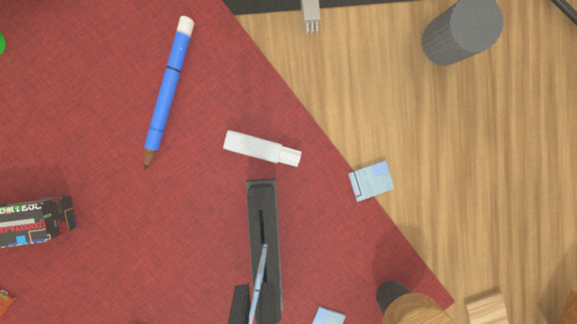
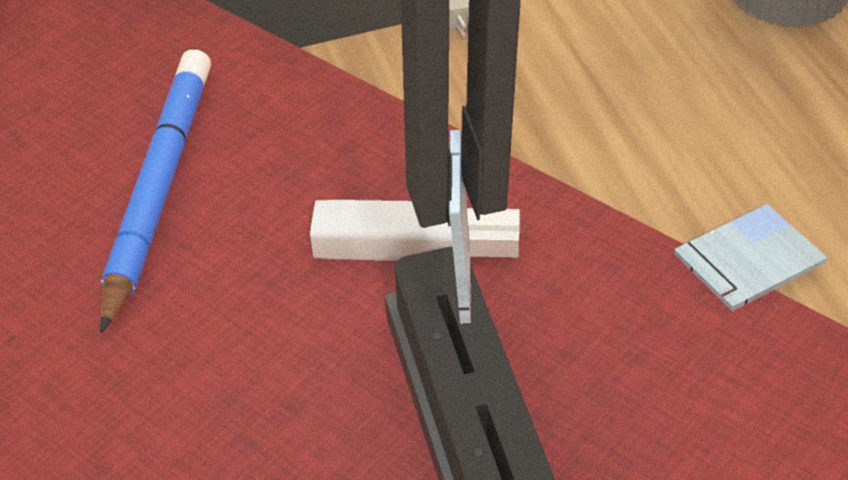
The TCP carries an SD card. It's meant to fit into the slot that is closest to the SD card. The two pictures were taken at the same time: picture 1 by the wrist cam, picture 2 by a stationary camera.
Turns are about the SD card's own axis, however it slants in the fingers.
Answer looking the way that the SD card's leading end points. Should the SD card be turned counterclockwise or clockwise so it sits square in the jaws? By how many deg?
counterclockwise, 16°
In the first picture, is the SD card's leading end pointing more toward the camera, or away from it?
away
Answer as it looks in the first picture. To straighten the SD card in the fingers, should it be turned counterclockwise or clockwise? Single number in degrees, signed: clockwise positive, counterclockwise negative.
-16
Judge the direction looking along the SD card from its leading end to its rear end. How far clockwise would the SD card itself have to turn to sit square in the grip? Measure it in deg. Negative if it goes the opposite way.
16
